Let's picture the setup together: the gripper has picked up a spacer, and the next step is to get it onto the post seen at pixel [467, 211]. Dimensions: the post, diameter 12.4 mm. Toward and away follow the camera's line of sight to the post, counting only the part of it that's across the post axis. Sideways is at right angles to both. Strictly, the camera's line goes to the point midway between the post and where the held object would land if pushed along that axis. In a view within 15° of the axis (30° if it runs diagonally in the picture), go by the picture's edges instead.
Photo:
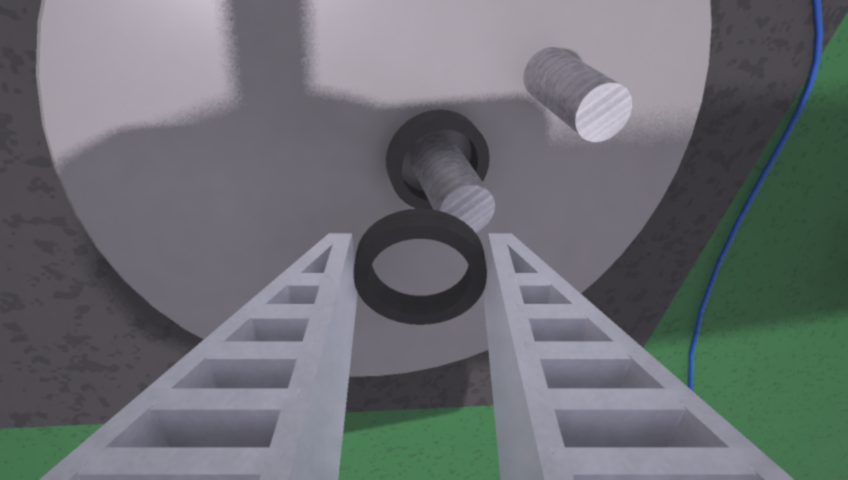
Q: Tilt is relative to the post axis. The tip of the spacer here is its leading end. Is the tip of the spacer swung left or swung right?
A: It's swung right.
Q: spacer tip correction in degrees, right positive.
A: -14
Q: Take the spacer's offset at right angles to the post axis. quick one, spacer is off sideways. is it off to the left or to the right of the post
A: to the left
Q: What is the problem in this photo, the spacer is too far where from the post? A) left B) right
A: A
